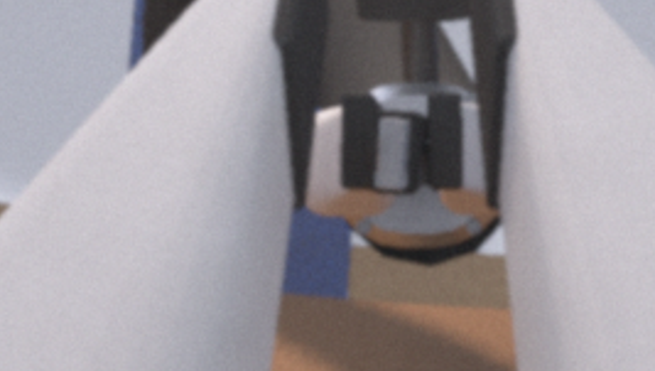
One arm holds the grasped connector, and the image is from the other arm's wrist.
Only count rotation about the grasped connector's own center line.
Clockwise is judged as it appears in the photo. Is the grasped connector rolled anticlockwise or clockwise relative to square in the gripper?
Clockwise
